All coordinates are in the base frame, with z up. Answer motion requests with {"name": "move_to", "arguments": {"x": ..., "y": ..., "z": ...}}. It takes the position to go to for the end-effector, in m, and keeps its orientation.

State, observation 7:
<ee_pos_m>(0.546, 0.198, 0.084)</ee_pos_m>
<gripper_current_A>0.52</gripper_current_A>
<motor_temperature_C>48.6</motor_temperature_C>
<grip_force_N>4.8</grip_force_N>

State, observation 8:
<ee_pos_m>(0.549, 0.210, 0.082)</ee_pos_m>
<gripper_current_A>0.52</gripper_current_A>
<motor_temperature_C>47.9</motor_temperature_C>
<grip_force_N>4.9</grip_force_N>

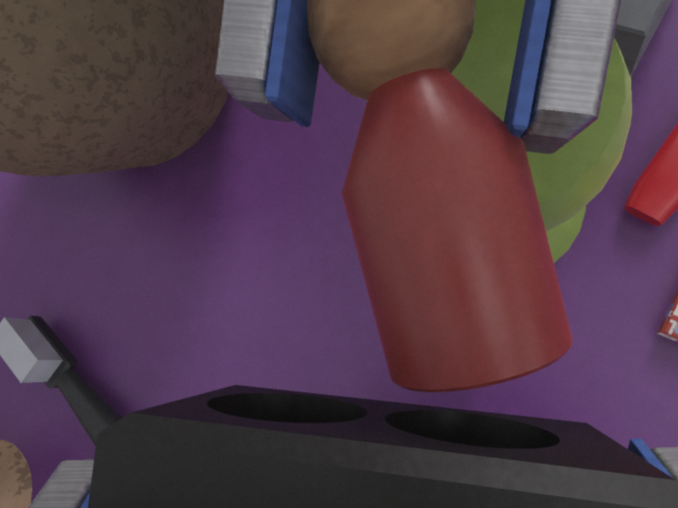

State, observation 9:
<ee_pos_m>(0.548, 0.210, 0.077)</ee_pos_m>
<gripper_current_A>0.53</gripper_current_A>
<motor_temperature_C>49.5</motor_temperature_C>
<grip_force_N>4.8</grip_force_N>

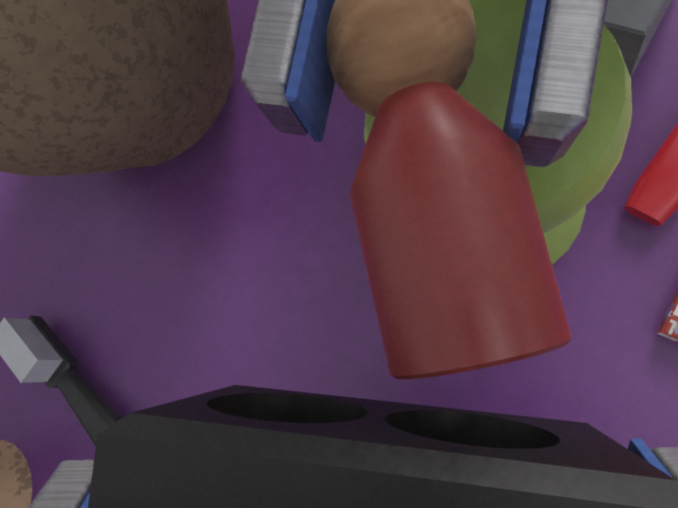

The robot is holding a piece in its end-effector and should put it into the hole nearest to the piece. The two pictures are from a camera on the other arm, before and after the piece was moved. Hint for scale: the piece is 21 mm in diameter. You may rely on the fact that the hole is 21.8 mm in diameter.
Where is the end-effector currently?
(0.548, 0.210, 0.077)
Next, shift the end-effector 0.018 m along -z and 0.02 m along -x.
{"name": "move_to", "arguments": {"x": 0.528, "y": 0.210, "z": 0.059}}
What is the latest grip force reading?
4.8 N
